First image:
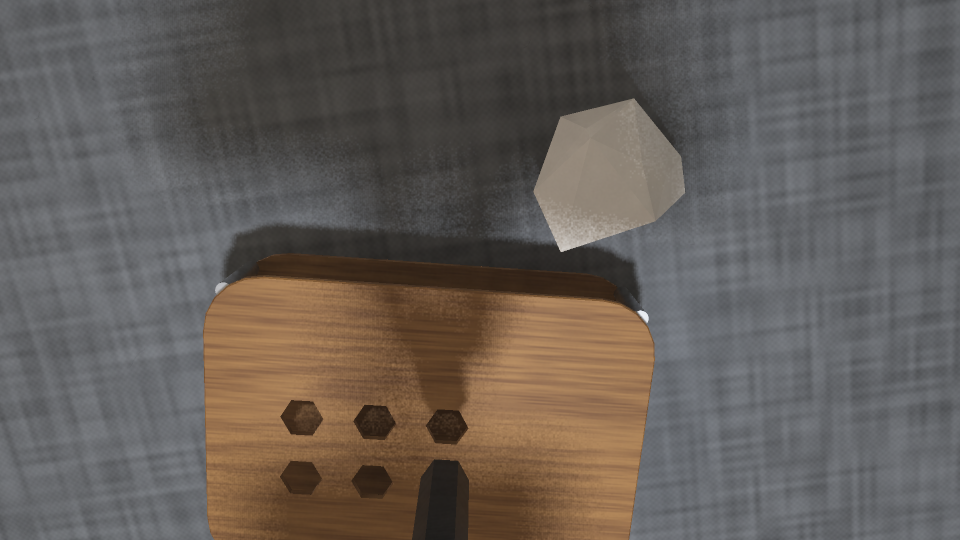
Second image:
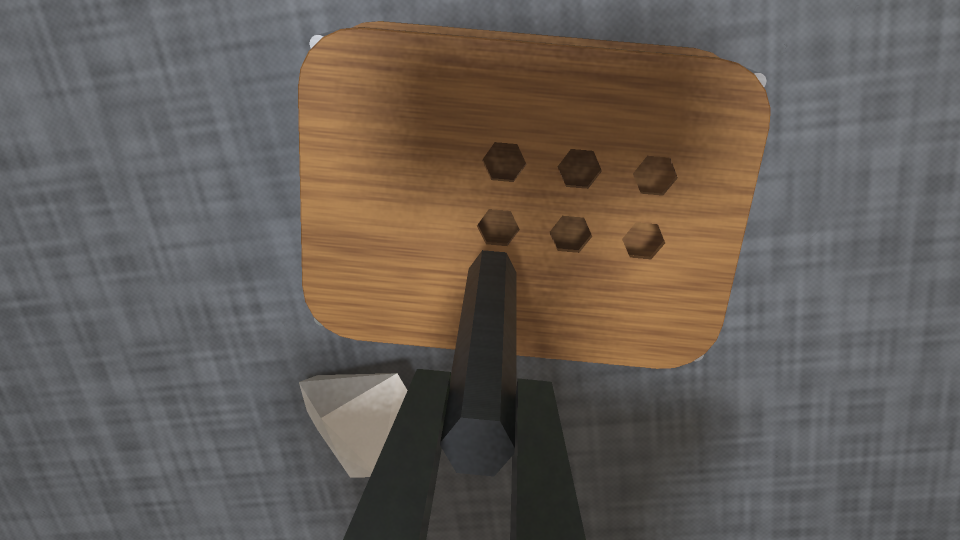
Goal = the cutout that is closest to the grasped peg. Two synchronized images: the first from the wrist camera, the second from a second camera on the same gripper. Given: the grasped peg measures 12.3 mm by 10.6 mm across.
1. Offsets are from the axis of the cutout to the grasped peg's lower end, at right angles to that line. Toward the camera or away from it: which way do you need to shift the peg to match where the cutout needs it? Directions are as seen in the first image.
Away
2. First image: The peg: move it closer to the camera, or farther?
Farther
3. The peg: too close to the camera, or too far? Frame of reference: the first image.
Too close
